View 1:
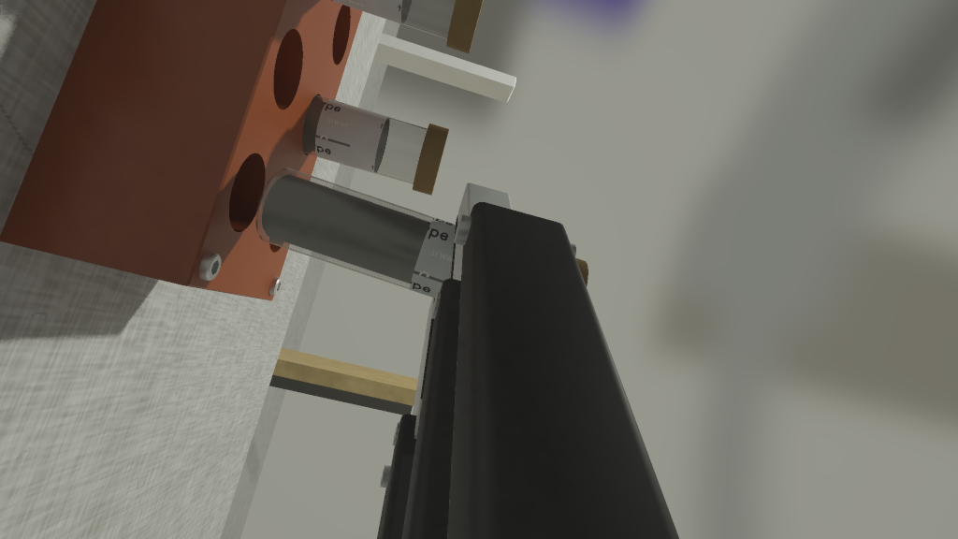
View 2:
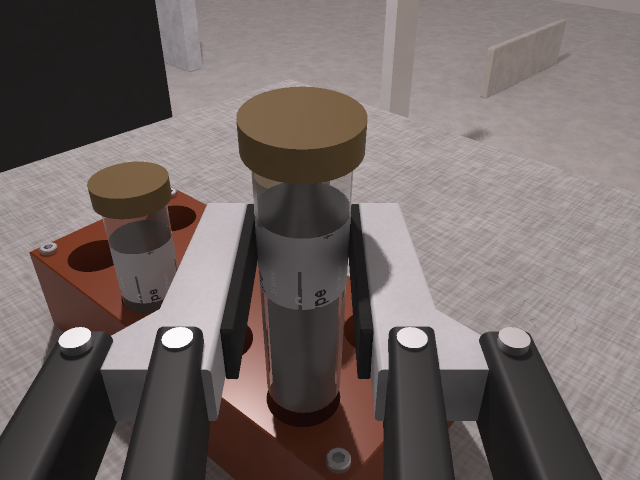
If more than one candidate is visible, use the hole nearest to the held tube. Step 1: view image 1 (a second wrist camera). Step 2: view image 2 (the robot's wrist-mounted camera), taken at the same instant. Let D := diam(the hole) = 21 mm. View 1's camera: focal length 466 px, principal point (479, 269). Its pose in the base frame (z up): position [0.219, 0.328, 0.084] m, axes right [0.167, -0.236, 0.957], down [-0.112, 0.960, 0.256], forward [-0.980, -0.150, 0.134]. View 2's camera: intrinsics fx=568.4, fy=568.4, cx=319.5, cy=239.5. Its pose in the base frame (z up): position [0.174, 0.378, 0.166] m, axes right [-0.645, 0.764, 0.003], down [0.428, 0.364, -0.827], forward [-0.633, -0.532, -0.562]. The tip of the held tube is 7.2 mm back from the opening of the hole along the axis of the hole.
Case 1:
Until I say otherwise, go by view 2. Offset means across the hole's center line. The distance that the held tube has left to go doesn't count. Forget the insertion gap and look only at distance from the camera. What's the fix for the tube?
Move it away from the camera.
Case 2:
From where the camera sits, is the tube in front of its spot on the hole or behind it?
in front
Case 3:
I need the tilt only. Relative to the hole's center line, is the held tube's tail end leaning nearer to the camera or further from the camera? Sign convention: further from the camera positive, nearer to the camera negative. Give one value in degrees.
-5.9
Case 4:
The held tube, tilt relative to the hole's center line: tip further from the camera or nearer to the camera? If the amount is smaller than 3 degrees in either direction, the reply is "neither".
Further
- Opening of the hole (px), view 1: (248, 193)
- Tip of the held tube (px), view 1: (274, 203)
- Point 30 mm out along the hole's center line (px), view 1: (363, 224)
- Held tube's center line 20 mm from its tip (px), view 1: (348, 228)
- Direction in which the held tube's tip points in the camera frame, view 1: [-0.95, -0.32, -0.05]
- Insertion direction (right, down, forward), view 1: [-0.96, -0.26, -0.13]
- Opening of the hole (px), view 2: (303, 396)
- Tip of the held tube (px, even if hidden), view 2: (303, 383)
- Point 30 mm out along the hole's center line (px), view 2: (301, 317)
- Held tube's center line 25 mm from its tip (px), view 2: (303, 322)
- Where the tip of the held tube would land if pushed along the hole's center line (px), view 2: (304, 400)
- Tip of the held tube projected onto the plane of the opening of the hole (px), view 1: (245, 196)
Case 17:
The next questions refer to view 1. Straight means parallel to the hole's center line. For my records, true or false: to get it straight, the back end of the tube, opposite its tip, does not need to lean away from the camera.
False
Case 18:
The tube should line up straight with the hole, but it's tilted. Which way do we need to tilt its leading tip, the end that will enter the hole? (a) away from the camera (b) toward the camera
b
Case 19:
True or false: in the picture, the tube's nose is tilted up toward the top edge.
True
